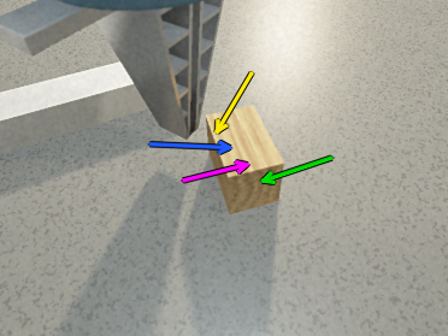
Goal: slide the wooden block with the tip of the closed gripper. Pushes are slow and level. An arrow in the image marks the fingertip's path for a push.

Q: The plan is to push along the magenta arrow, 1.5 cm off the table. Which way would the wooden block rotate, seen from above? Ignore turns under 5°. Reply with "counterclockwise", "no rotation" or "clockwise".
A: counterclockwise
